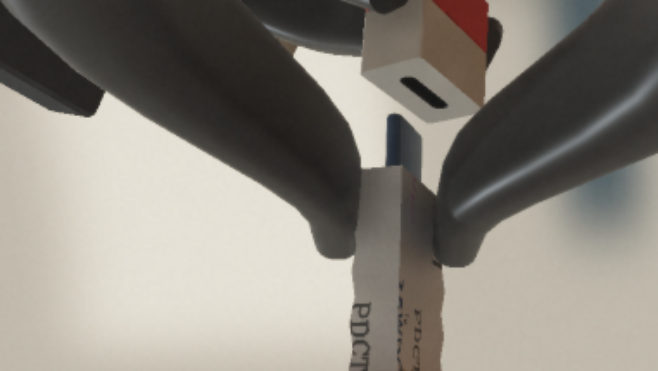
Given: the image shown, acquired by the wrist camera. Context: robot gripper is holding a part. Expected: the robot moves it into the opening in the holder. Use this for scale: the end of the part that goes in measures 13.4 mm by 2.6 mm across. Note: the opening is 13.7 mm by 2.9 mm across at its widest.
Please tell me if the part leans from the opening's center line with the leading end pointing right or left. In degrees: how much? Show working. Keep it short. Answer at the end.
Leading end at x=405, y=126
30 mm back along its center line: x=400, y=296
If it were straight, that would be at x=394, y=294
The difference has a component of 6.7 px right
At about 6.0 px/mm, that's 6.7 / 6.0 = 1.1 mm
Its tail end leans asin(1.1 / 30) = 2° that way, so its leading end points left
Final answer: 2° left
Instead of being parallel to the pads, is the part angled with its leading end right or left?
Left
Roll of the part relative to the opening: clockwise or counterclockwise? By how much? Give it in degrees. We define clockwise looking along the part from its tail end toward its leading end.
13° clockwise
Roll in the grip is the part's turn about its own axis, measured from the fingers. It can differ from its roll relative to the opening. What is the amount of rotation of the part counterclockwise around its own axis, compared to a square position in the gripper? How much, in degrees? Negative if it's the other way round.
21
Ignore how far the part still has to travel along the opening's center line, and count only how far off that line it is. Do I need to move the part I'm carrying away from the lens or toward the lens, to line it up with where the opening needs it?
I need to move it away from the lens.
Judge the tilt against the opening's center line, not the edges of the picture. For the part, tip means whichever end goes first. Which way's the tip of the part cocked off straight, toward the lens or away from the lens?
Toward
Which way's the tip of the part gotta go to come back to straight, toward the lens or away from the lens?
Away
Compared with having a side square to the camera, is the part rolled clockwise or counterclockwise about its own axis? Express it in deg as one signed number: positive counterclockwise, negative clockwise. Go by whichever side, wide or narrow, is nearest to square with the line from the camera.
20
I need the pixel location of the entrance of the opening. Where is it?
x=424, y=93
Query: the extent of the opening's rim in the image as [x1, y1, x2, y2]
[398, 76, 449, 109]
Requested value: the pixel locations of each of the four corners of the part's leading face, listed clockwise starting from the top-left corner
x=385, y=114, x=399, y=113, x=423, y=137, x=410, y=138
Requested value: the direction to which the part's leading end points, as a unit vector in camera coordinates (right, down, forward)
[0.02, -0.98, 0.17]
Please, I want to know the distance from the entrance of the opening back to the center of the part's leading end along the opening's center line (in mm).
10.4
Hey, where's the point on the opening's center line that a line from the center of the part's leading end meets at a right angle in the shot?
x=421, y=145
